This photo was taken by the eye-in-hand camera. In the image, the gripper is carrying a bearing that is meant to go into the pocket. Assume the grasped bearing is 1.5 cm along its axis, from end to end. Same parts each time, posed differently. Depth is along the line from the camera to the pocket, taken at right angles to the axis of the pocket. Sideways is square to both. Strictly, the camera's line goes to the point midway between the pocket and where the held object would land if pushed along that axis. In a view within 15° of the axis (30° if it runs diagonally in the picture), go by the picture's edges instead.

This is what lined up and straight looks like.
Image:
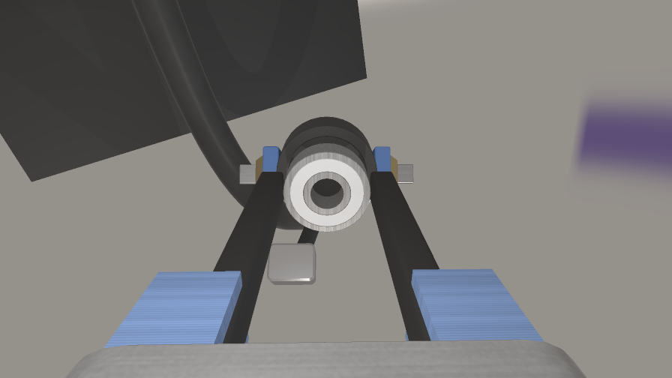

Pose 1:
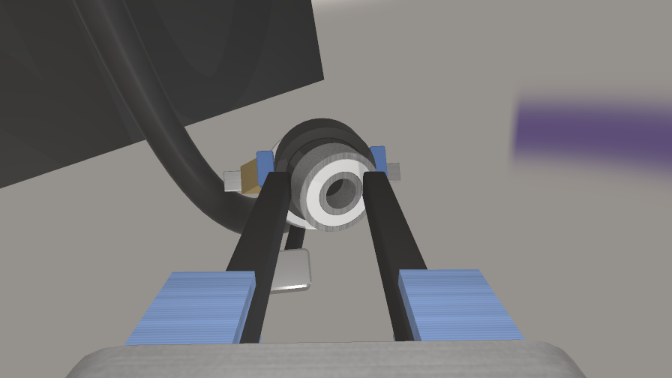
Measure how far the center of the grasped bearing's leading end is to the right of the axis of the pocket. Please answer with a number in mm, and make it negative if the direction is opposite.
0.3
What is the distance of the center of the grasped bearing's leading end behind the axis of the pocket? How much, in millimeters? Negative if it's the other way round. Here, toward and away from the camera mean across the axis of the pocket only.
-0.2
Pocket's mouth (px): (326, 177)
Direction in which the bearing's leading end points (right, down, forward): [-0.41, -0.40, 0.82]

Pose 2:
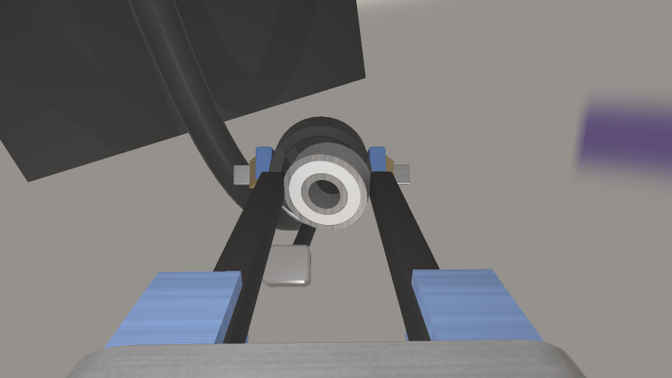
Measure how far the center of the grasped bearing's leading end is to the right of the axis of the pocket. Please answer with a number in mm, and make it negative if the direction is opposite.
5.5
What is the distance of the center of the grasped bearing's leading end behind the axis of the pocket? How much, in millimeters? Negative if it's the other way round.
-0.4
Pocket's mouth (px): (320, 176)
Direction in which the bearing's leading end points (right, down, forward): [0.20, -0.48, 0.85]
